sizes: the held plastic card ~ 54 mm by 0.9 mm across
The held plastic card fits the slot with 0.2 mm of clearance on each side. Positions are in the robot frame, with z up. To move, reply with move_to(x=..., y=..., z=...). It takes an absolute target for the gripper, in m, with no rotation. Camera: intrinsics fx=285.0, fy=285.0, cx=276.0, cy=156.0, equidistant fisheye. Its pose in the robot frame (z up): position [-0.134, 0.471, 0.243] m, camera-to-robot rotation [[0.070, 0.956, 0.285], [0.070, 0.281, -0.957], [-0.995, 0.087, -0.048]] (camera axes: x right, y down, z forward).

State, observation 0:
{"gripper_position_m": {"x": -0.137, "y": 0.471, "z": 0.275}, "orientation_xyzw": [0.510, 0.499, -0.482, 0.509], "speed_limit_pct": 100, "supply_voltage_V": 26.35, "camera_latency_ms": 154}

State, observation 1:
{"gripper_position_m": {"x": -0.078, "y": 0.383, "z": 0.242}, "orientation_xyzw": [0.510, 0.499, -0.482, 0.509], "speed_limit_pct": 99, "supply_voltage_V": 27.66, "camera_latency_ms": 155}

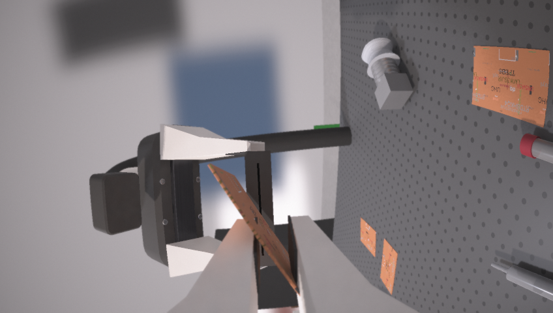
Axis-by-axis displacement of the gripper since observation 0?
{"x": 0.059, "y": -0.088, "z": -0.033}

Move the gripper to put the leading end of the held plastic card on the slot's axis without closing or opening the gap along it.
move_to(x=-0.080, y=0.382, z=0.242)
